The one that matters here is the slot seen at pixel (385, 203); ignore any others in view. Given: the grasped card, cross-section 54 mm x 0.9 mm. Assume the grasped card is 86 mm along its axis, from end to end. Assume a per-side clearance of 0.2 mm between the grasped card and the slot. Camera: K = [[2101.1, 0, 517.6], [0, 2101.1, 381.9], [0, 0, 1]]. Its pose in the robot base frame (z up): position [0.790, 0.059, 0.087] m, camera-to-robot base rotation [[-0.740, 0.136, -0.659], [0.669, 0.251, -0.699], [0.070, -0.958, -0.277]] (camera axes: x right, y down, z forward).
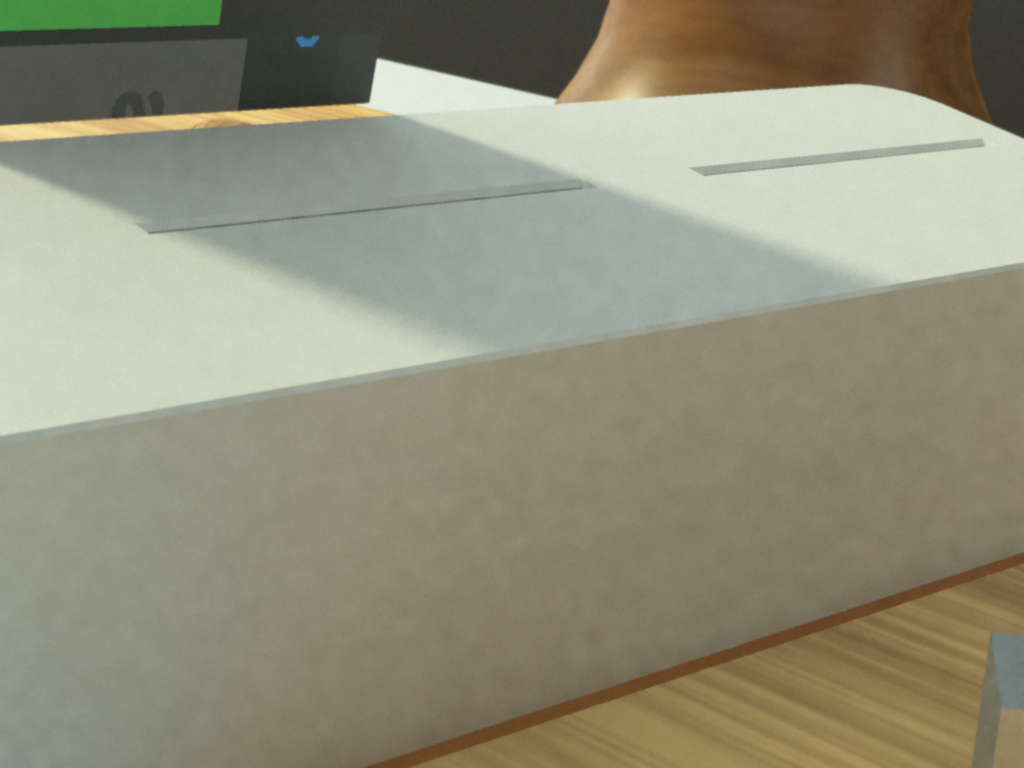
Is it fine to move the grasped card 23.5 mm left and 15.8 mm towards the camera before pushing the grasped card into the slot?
Not yet. That move goes the wrong way. Shift the grasped card 23.5 mm right and 15.8 mm towards the camera. Then push it straight in.

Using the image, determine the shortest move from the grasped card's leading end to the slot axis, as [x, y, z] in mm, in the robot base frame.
[-9.0, 26.4, -4.8]

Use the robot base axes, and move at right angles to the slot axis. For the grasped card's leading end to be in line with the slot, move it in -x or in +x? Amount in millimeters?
9.0 mm -x
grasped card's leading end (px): [161, 115]
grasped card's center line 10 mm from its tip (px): [173, 21]
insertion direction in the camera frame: [-0.19, 0.90, 0.40]
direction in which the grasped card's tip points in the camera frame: [-0.19, 0.90, 0.40]
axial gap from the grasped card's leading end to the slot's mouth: 0.1 mm
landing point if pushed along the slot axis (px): [160, 116]
